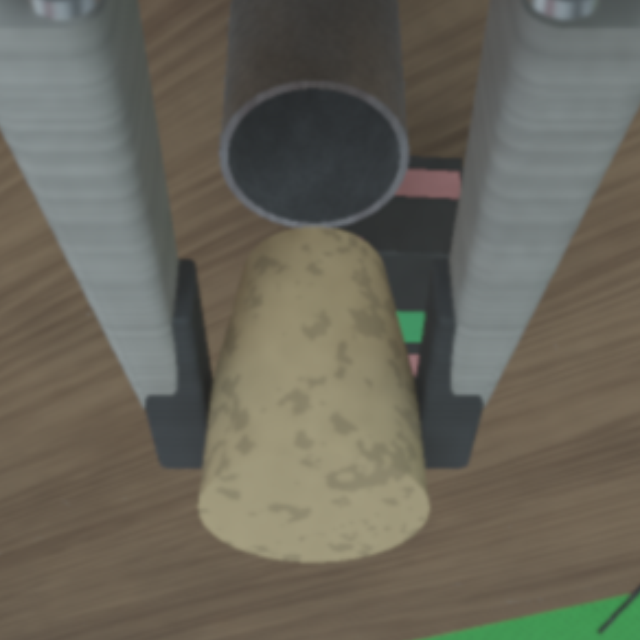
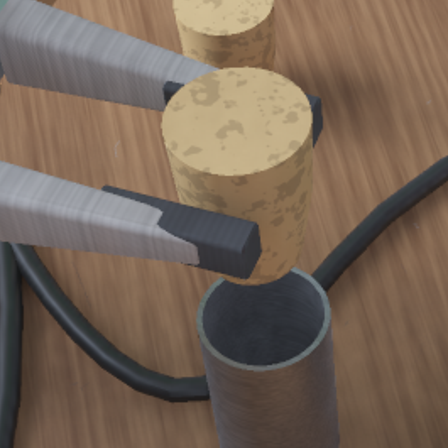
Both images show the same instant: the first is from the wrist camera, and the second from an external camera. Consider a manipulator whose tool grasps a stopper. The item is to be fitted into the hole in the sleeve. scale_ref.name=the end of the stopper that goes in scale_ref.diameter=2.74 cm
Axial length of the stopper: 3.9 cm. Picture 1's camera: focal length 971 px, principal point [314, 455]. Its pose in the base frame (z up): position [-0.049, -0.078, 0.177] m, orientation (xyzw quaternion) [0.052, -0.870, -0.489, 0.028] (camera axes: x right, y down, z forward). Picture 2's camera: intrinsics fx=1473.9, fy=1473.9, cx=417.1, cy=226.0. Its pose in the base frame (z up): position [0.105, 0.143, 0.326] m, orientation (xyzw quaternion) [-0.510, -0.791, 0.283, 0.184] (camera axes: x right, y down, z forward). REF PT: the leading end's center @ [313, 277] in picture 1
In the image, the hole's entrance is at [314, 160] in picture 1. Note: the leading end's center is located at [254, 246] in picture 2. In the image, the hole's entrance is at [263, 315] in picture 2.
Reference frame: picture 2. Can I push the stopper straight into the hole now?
Yes. It's lined up and straight, so guide it straight in.
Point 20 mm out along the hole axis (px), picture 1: [313, 253]
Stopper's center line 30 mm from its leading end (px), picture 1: [313, 451]
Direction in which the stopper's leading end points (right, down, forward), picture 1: [0.00, -0.85, 0.52]
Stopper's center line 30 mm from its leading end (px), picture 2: [241, 151]
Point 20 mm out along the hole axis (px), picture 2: [256, 260]
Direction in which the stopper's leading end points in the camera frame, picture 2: [0.00, 0.64, 0.77]
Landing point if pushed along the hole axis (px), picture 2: [263, 314]
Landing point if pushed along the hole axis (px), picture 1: [314, 160]
